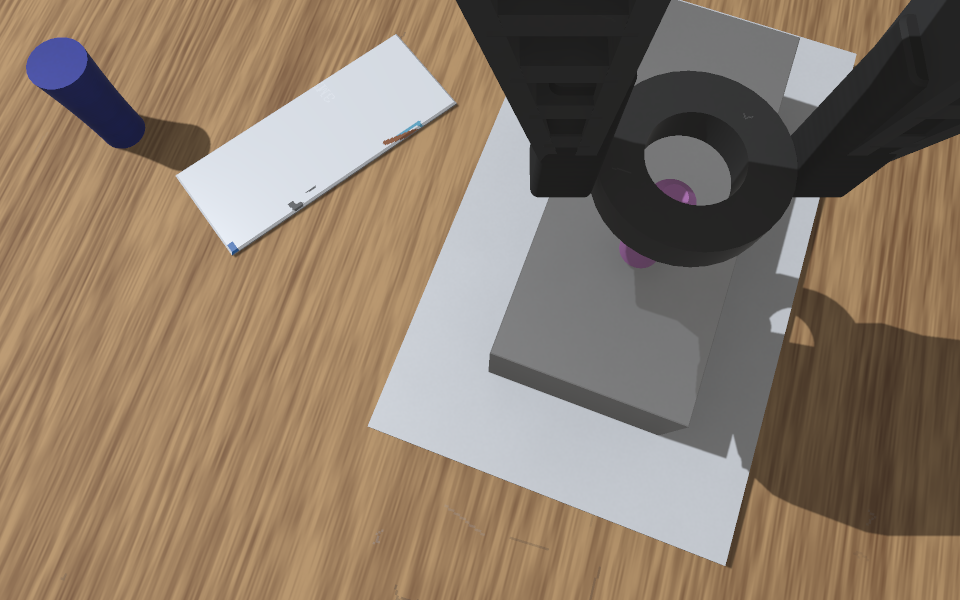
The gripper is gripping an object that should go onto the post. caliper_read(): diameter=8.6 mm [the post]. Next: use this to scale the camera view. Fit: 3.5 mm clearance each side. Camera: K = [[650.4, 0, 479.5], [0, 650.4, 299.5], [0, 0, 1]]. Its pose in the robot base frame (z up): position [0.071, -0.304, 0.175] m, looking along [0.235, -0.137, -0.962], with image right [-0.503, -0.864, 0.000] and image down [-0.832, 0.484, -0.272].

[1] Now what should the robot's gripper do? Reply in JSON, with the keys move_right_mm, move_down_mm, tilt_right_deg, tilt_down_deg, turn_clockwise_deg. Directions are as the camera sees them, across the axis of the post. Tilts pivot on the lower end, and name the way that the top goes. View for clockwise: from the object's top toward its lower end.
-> {"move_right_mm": 1.0, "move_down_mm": -0.3, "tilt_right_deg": 0, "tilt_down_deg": 0, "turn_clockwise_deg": 0}
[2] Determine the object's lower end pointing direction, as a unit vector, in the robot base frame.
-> [0.00, -0.01, -1.00]
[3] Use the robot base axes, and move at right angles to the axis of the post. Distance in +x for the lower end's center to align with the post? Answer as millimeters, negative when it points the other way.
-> -0.2
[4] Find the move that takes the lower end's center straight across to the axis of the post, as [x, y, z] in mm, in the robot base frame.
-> [-0.2, -1.0, 0.0]
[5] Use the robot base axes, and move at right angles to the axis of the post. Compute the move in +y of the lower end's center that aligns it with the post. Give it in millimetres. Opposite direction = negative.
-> -1.0
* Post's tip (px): (675, 196)
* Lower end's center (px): (682, 178)
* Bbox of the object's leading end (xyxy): [588, 96, 776, 267]
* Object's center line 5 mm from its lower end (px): (692, 164)
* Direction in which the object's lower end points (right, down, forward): [0.01, 0.27, 0.96]
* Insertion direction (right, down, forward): [0.00, 0.27, 0.96]
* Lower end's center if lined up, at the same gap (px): (688, 177)
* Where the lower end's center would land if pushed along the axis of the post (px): (669, 198)
